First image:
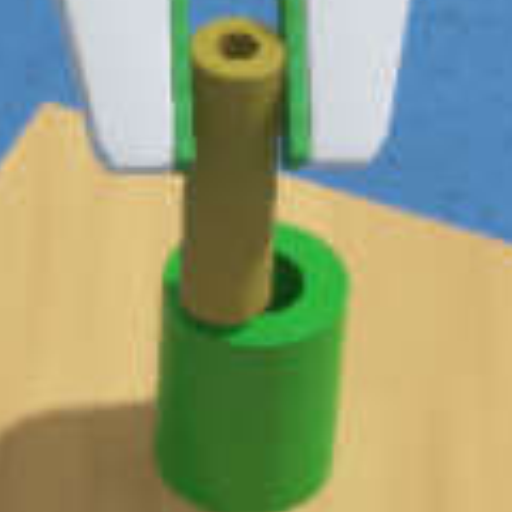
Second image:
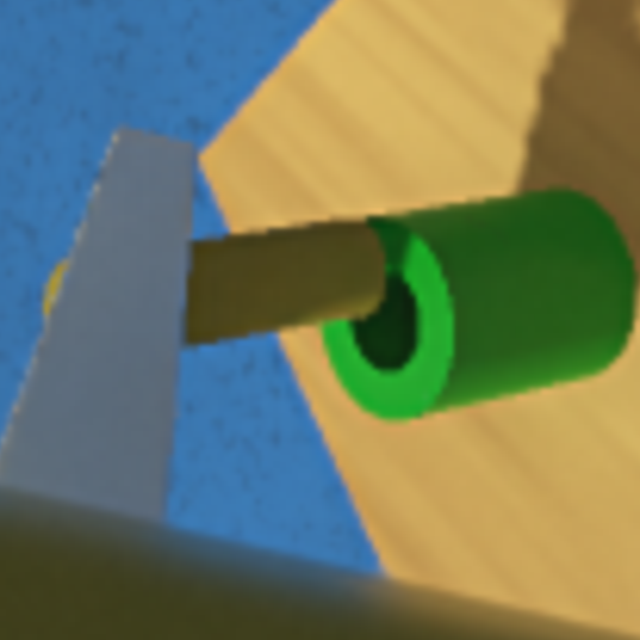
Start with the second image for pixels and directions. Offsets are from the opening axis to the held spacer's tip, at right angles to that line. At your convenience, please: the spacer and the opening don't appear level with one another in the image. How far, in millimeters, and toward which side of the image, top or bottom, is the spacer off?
Toward the top, 4 mm
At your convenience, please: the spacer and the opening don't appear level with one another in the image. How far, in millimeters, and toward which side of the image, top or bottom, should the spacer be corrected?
Toward the bottom, 4 mm
